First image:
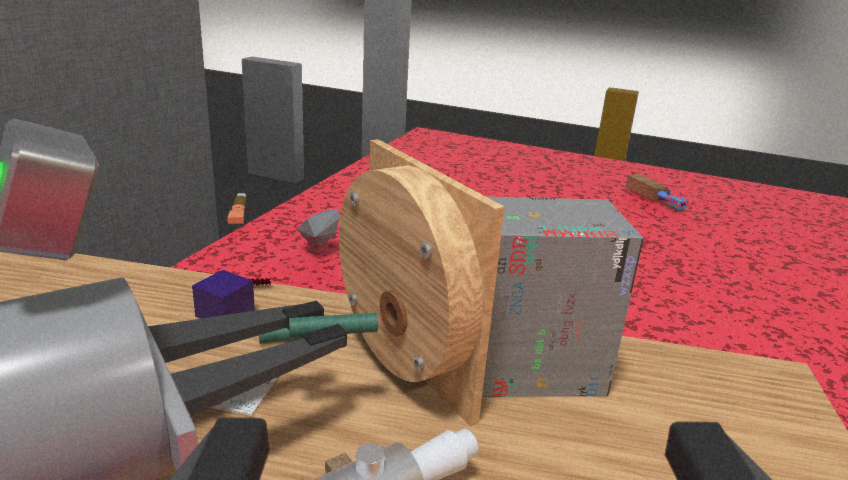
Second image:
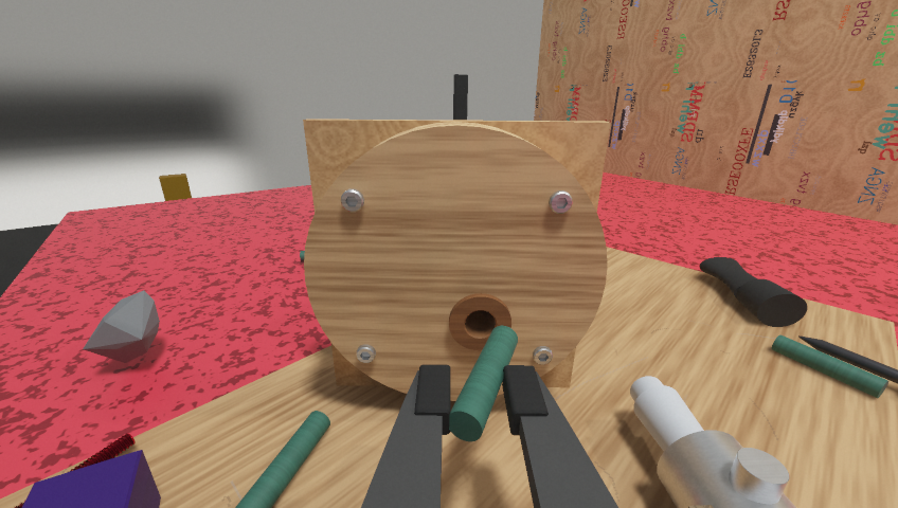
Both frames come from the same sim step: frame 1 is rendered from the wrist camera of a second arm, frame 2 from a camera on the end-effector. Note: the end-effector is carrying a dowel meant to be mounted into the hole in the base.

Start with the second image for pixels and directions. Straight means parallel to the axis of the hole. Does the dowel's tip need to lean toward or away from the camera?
It needs to lean toward the camera.
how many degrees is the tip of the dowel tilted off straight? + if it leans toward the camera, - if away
-4°
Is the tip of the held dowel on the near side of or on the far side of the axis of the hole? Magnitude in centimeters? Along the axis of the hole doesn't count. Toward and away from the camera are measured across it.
0.1 cm to the near side
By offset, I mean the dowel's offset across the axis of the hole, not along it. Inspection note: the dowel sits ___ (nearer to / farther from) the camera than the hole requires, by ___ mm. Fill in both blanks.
Nearer to, 1 mm
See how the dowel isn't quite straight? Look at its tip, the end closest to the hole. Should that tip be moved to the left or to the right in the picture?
Left
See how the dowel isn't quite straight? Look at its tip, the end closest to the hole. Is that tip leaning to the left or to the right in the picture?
Right
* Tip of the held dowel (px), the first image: (376, 322)
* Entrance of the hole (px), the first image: (391, 313)
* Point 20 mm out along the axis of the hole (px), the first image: (352, 324)
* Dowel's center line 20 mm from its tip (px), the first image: (331, 325)
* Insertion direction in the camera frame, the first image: [0.84, -0.19, 0.52]
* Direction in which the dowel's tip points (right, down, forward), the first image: [0.98, -0.04, 0.21]
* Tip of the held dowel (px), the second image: (504, 337)
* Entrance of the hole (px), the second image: (480, 324)
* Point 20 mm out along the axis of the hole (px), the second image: (485, 361)
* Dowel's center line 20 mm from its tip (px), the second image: (486, 377)
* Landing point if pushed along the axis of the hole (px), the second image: (500, 318)
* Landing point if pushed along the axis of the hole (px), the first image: (398, 315)
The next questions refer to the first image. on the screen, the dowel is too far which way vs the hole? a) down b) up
a
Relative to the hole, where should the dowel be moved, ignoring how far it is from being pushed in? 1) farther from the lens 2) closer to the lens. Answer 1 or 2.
1
